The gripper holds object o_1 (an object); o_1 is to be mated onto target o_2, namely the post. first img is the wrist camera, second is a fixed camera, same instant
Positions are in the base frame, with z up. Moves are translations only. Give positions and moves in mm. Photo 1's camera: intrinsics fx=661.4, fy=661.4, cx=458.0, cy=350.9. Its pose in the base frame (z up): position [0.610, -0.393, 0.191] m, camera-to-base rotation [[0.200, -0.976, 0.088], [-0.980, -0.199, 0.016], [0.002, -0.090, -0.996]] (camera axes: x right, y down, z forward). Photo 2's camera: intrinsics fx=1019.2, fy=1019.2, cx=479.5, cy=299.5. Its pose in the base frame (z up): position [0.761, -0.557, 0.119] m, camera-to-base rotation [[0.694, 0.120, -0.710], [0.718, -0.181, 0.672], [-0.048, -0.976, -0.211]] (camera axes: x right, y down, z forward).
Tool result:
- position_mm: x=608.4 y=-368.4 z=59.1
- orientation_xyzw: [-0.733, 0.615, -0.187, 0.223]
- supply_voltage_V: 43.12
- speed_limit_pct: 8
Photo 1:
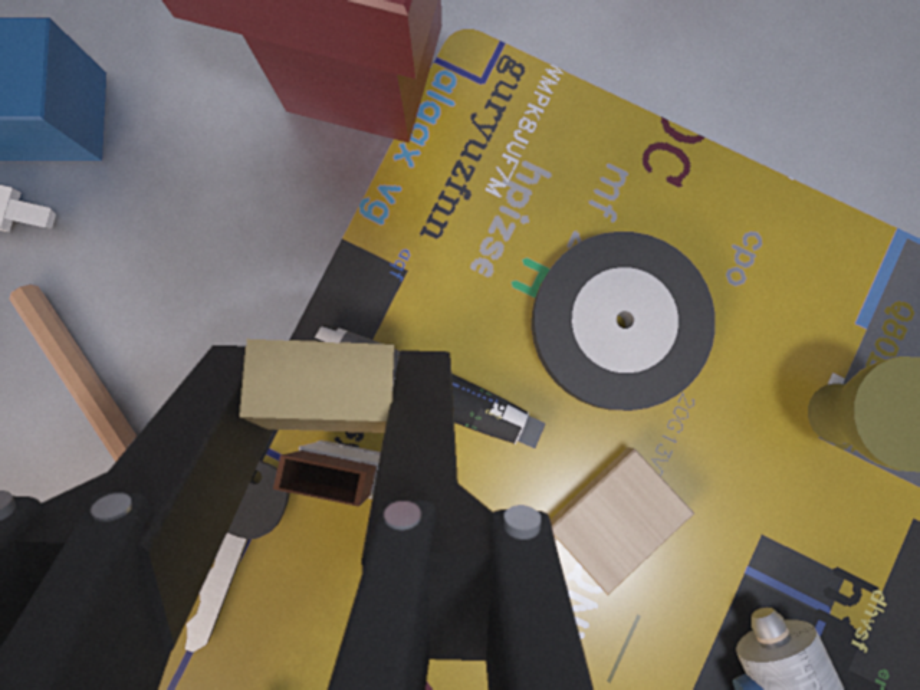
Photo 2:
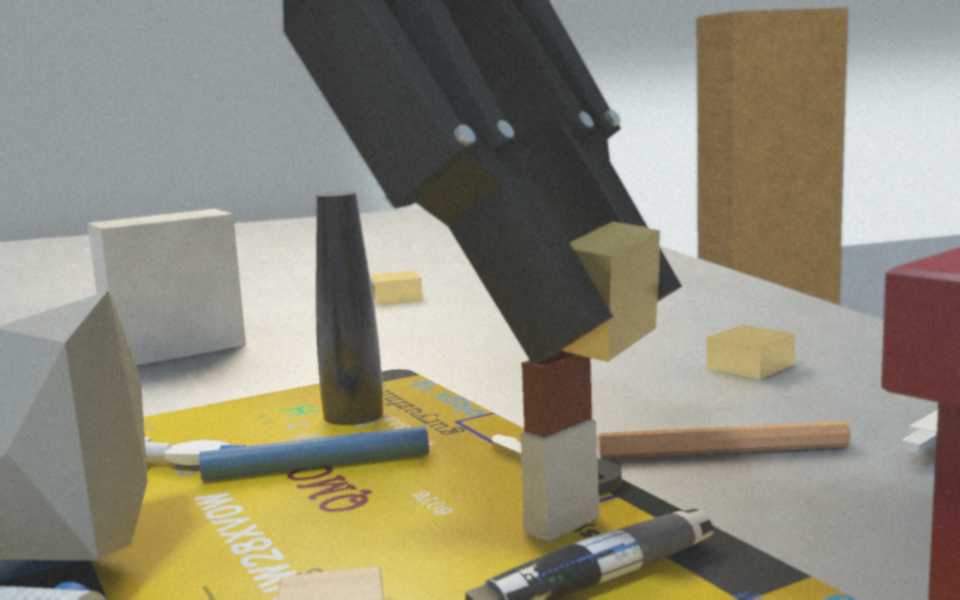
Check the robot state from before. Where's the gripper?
x=608.4 y=-368.4 z=59.1
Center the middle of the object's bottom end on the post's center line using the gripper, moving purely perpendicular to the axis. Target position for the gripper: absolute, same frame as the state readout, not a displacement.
x=590.7 y=-368.3 z=59.1
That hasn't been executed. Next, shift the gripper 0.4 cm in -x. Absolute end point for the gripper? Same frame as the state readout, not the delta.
x=604.4 y=-368.4 z=59.1
